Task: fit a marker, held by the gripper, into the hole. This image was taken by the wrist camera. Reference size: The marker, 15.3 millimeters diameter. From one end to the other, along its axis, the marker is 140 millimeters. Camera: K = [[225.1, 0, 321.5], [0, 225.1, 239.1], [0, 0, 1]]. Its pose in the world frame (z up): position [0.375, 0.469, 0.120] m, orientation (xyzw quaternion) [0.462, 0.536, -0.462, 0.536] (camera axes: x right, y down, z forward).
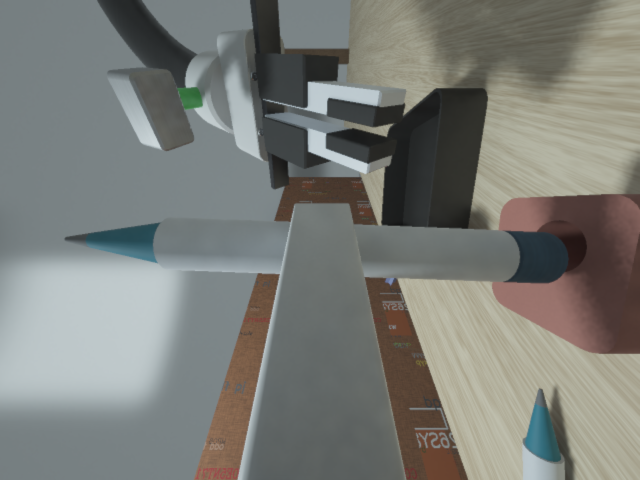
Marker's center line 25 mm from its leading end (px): [460, 254]
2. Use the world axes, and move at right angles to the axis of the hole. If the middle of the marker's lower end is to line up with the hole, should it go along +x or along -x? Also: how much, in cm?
0.30 cm -x
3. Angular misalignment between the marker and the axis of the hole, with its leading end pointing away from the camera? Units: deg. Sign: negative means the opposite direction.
0.9
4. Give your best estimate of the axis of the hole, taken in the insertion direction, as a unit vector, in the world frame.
[0.00, 0.00, -1.00]
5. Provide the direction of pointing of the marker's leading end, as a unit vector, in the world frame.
[0.04, -0.01, -1.00]
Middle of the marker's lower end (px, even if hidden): [543, 257]
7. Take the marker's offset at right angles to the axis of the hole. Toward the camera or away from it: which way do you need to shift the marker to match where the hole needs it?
Away
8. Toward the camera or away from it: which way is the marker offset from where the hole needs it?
Toward
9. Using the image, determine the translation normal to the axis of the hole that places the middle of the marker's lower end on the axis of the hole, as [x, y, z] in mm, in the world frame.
[-3.0, -2.6, 0.0]
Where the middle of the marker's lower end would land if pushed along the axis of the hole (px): [563, 257]
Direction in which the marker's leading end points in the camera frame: [1.00, 0.04, 0.01]
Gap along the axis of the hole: 0.61 cm
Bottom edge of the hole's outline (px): [557, 272]
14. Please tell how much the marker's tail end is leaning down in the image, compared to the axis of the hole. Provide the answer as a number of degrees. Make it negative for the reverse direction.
-2.2
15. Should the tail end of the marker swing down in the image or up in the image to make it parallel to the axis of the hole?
Down
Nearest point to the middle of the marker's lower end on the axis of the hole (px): [536, 246]
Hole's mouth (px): [556, 246]
